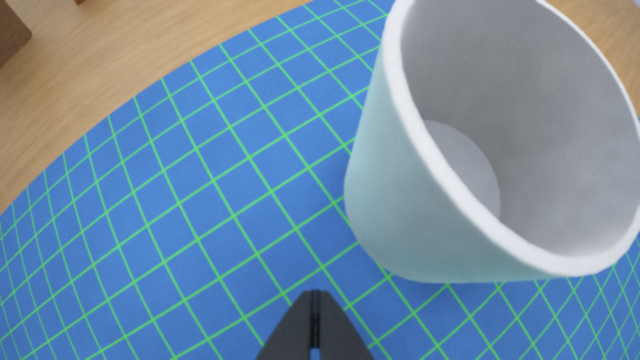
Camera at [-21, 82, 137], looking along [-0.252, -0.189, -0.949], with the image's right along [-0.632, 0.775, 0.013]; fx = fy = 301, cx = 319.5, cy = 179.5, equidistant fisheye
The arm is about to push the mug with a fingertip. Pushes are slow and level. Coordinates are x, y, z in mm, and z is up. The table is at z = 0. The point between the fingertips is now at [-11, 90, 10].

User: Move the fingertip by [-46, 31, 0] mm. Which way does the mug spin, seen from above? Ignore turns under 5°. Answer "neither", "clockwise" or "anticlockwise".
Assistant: anticlockwise

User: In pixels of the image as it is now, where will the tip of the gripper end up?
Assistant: [437, 264]

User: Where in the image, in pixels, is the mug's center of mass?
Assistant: [477, 166]

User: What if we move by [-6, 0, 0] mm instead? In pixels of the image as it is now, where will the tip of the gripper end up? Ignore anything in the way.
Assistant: [324, 296]

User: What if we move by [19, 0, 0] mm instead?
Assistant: [286, 340]
